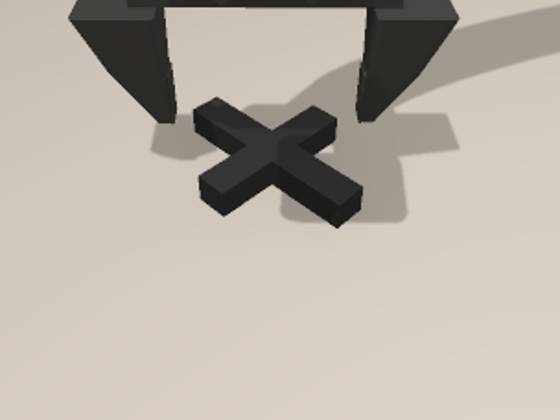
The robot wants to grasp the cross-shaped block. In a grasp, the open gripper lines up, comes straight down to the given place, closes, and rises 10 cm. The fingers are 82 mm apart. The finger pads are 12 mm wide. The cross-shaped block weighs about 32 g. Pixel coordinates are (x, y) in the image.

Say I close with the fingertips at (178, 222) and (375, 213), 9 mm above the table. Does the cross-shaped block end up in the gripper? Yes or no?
No
